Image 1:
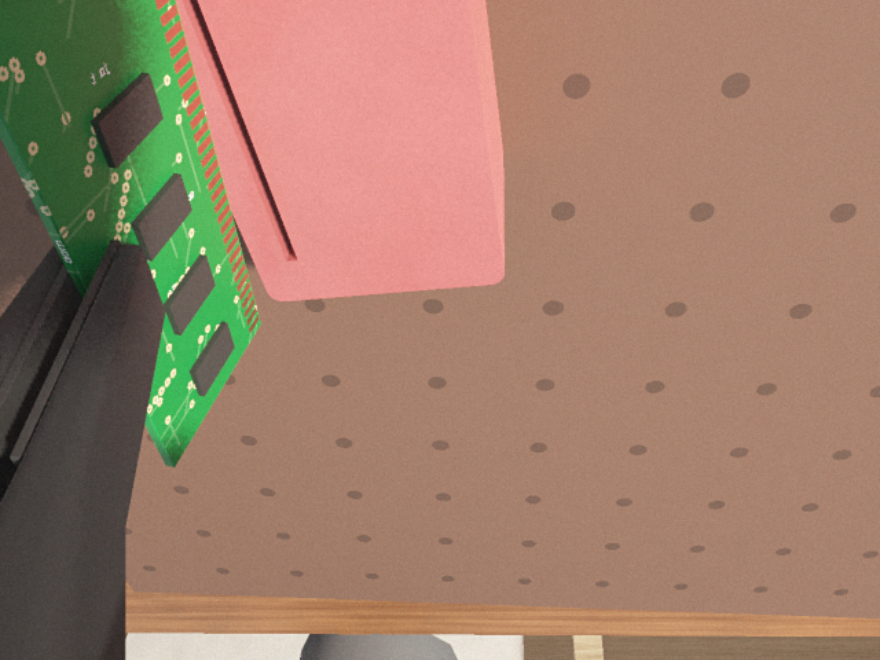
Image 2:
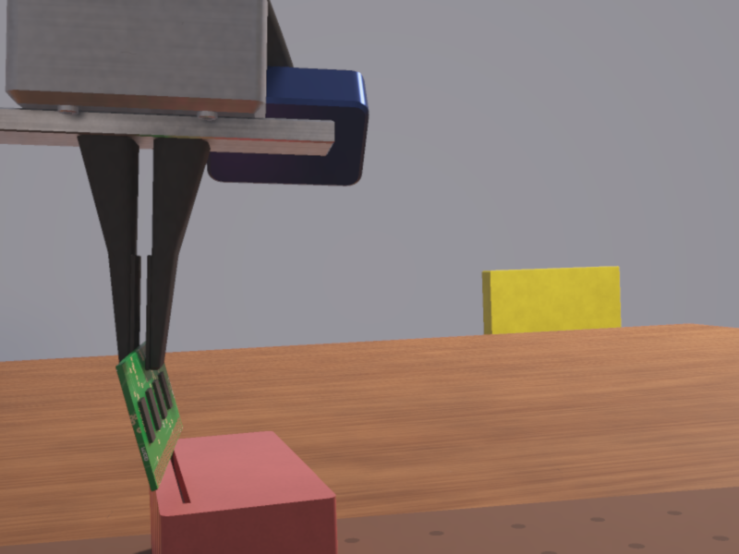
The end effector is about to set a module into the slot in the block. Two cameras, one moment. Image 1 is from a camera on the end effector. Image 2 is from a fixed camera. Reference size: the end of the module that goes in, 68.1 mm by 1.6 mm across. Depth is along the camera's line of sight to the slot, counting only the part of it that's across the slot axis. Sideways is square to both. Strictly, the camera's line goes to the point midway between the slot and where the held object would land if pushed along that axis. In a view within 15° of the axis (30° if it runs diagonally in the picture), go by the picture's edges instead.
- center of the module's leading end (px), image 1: (213, 159)
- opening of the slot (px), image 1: (219, 75)
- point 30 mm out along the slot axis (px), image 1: (152, 208)
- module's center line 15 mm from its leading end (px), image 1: (159, 225)
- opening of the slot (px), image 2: (177, 472)
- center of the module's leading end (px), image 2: (169, 455)
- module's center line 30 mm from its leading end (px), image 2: (139, 348)
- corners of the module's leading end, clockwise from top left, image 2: (177, 430), (182, 428), (158, 488), (151, 490)
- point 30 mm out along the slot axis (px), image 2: (173, 365)
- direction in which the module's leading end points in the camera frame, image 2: [0.25, 0.96, 0.07]
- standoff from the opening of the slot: 6.8 mm
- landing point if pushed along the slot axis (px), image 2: (170, 480)
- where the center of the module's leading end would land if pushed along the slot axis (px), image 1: (225, 132)
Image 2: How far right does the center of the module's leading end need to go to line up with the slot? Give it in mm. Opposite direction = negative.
2.0
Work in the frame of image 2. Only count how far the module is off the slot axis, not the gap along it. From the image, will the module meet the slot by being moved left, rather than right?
No
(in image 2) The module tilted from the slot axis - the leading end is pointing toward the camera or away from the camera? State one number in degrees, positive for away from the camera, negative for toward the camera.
0
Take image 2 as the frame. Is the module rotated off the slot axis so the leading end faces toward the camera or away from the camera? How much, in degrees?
0°
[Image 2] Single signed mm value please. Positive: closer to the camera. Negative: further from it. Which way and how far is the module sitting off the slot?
8.9
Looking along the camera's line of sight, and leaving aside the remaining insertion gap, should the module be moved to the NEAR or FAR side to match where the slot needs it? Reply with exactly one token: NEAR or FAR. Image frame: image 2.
FAR
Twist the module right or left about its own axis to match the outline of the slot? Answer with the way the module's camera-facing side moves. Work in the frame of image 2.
right
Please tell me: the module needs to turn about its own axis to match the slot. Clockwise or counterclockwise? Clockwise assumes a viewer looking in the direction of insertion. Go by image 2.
counterclockwise
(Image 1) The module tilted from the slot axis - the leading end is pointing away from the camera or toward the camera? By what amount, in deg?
toward, 9°
